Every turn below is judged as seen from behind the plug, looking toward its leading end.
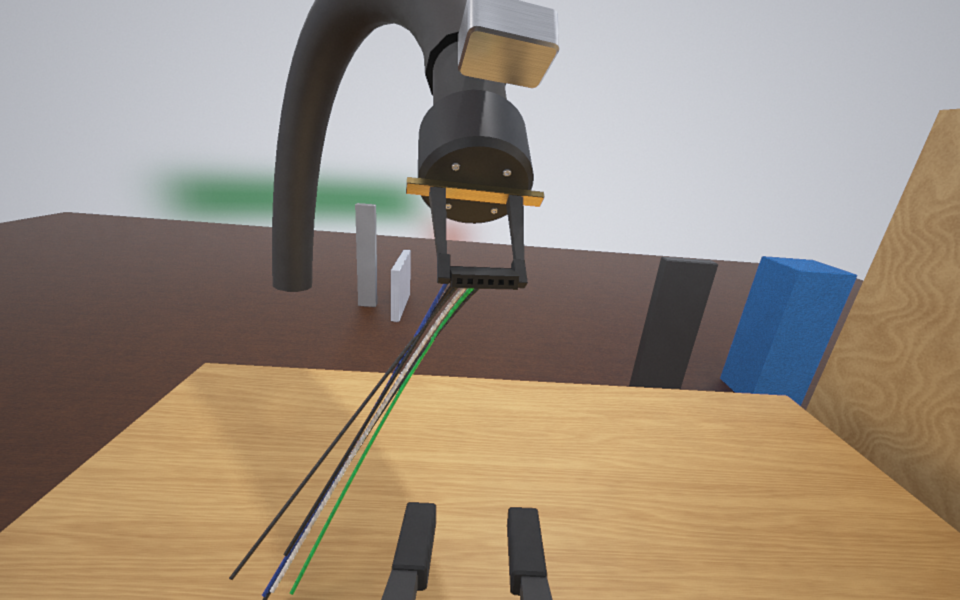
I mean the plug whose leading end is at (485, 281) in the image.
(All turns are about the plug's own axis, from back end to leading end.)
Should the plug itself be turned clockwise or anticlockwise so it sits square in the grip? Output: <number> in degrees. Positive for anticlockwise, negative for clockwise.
2.1
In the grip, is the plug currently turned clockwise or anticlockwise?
Clockwise
